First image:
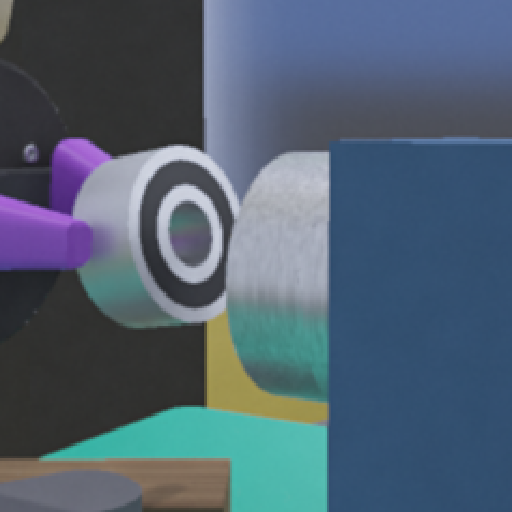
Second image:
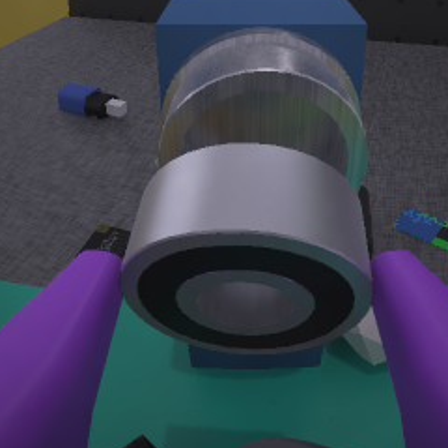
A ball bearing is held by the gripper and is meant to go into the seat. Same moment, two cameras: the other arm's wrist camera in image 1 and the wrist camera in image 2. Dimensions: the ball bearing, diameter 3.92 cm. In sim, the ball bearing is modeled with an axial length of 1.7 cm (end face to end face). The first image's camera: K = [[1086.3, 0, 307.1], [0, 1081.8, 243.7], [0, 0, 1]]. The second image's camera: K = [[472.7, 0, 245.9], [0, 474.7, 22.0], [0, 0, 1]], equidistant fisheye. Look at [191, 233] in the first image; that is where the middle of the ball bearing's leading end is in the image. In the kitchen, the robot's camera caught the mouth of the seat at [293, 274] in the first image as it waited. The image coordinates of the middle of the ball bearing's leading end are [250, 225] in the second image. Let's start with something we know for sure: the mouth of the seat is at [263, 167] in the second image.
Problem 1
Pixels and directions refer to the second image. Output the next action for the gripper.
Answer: Swing the ball bearing's rear end 4 deg to the right and 10 deg toward the viewer, pivoting on its leading end. Move the ball bearing 3.0 mm to the right and 6.7 mm away from the viewer. Then push it straight in.
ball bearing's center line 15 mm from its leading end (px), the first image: [140, 241]
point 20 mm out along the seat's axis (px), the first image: [212, 267]
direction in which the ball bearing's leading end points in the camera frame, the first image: [0.82, -0.11, -0.56]
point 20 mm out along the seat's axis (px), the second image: [266, 223]
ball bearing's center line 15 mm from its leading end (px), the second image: [245, 296]
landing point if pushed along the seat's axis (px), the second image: [249, 144]
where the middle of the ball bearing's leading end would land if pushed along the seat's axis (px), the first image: [301, 240]
